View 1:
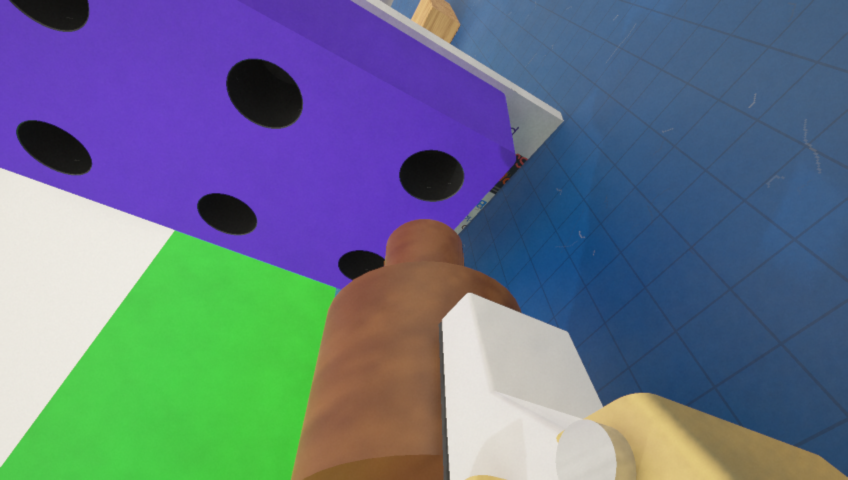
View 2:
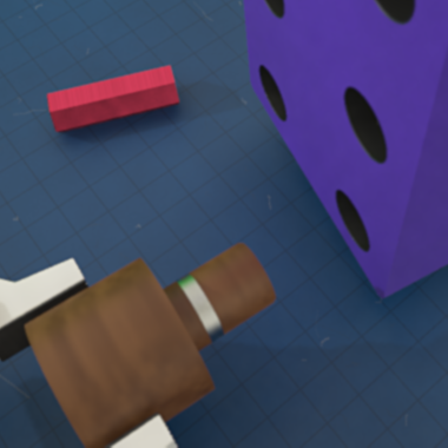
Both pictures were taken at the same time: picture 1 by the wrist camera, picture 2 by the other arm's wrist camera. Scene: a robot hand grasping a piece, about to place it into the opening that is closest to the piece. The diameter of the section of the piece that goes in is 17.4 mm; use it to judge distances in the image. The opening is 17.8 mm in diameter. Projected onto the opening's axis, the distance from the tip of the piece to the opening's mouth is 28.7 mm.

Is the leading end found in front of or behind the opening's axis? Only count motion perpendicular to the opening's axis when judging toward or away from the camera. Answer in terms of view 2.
In front

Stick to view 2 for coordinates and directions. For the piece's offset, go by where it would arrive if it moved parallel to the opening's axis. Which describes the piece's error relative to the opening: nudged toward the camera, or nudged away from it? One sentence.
It's nudged toward the camera.

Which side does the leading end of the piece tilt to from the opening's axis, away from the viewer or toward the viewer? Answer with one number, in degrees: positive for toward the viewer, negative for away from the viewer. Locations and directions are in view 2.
-3

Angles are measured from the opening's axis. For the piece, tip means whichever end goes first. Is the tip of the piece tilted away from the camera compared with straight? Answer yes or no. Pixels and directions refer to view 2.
yes

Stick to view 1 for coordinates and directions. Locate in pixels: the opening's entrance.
x=431, y=177

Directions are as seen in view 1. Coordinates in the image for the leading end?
x=424, y=247

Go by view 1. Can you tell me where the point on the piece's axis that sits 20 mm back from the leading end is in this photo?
x=424, y=316

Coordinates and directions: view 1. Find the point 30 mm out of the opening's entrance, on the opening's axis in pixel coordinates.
x=426, y=258

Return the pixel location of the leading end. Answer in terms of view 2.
x=258, y=271

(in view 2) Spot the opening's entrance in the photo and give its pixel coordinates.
x=352, y=220

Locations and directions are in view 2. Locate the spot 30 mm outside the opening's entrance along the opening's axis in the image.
x=250, y=270

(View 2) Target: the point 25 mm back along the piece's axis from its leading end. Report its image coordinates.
x=171, y=325

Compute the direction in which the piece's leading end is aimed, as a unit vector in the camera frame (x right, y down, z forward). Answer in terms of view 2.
[0.82, -0.46, 0.33]

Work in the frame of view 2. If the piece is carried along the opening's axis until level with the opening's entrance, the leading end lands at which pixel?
x=355, y=222

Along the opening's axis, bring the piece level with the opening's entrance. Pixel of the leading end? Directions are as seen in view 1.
x=429, y=170

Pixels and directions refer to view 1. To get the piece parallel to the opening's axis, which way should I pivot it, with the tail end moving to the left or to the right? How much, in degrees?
3° left

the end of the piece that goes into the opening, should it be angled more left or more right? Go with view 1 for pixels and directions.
right

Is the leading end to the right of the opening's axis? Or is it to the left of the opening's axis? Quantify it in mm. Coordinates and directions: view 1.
0.7 mm left
